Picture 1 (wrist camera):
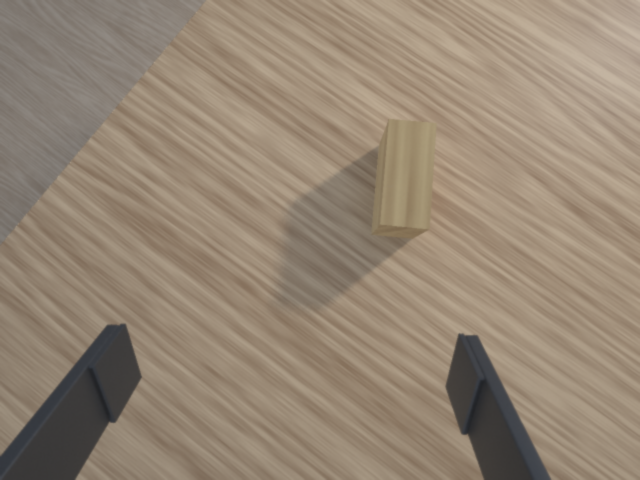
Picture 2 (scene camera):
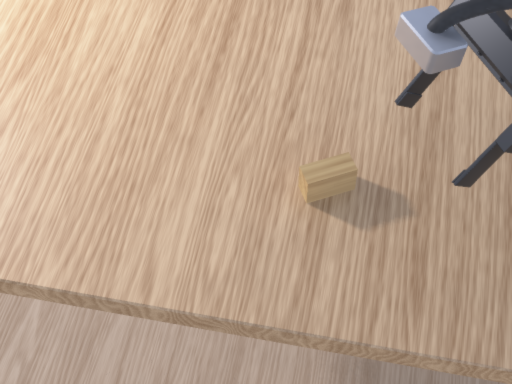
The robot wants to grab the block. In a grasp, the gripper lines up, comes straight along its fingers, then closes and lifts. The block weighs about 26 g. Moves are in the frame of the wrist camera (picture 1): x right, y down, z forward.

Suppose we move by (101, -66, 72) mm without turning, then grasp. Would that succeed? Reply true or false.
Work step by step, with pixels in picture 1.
Open fingertips: (403, 179) and (598, 183)
Their height above the table: 25 mm
Way in: a finger hits the block at (404, 213).
Answer: false

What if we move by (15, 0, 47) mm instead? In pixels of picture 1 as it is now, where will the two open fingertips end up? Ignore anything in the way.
(223, 318) and (447, 325)

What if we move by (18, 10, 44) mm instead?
(226, 342) and (455, 349)

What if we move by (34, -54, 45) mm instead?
(263, 195) and (491, 200)

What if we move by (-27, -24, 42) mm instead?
(122, 265) and (352, 271)

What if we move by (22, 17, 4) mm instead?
(206, 399) and (514, 409)

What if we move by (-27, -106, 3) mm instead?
(58, 20) and (364, 24)

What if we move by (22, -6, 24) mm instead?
(224, 314) and (485, 322)
